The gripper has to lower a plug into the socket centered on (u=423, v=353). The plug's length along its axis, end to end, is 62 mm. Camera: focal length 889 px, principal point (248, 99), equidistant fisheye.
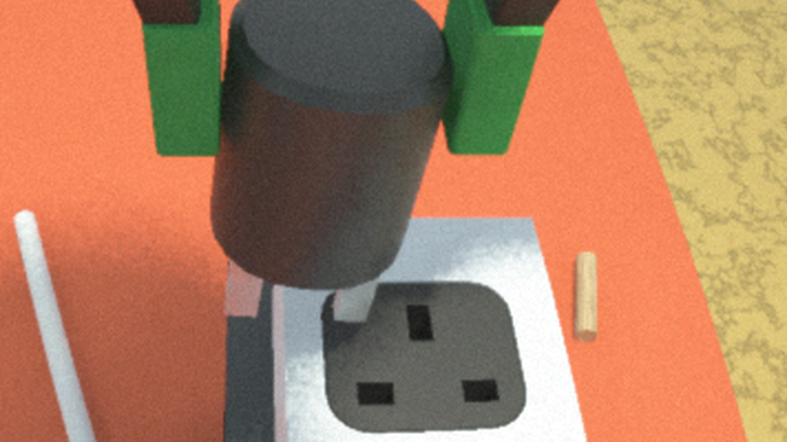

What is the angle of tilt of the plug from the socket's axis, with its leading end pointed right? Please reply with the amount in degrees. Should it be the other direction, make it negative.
-2
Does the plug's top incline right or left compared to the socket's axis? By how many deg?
2° right
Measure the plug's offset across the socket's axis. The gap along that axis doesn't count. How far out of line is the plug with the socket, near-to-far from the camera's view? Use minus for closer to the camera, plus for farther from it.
+6 mm
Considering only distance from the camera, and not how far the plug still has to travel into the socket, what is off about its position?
It is too far from the camera
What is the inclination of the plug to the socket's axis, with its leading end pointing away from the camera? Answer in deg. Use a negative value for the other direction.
-6
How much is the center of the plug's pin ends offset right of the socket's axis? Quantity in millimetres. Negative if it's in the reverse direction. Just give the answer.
-30
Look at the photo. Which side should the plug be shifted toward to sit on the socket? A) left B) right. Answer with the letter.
B
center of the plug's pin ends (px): (292, 276)
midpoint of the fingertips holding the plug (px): (331, 114)
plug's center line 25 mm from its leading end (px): (311, 191)
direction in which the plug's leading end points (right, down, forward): [-0.10, 0.78, 0.61]
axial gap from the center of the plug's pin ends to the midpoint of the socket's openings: 8 mm
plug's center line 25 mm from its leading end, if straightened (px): (302, 199)
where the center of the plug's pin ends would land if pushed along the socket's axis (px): (290, 298)
